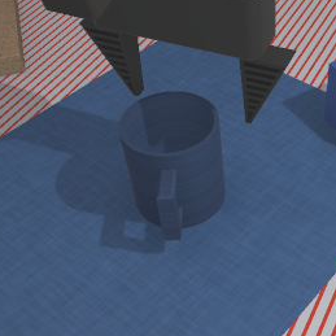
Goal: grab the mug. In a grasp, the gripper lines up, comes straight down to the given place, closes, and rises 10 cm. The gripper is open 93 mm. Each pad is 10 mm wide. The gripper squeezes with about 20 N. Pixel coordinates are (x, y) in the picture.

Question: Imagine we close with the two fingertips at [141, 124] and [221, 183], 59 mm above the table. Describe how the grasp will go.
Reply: A finger hits the mug on the way in.
